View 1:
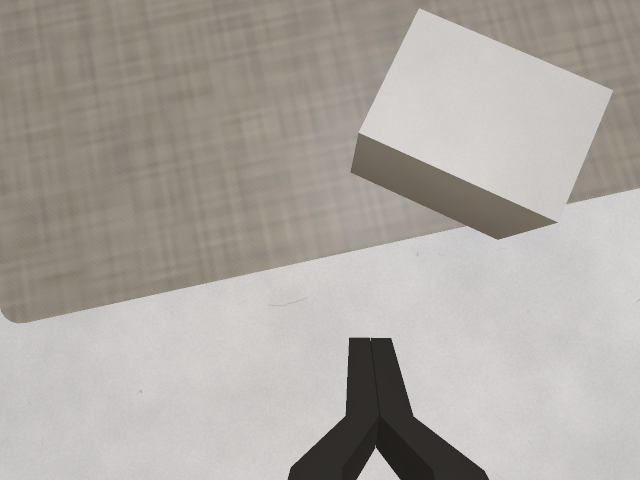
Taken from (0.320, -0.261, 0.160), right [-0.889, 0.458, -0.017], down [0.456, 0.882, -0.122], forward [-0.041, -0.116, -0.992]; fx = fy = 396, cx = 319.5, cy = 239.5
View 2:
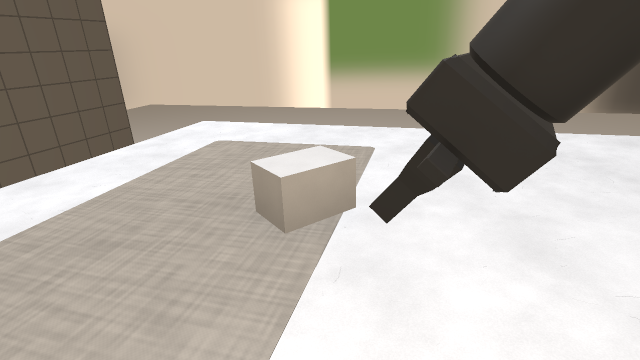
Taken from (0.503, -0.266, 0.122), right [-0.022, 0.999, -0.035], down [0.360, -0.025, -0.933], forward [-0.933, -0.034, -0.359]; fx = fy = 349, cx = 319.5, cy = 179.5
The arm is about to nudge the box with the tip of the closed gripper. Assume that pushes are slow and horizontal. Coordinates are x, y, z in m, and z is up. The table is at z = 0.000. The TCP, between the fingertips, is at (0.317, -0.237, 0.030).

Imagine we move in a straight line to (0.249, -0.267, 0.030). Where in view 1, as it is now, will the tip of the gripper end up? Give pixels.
(507, 176)

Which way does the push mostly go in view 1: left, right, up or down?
up

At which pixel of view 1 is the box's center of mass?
(462, 137)

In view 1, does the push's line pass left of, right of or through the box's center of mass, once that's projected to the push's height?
Right of it

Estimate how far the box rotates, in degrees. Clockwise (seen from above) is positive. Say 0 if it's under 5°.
-24

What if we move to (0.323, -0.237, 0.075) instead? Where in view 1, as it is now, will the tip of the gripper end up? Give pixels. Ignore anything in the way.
(369, 401)

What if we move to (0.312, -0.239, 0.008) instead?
(372, 333)

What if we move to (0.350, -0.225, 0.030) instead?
(294, 437)
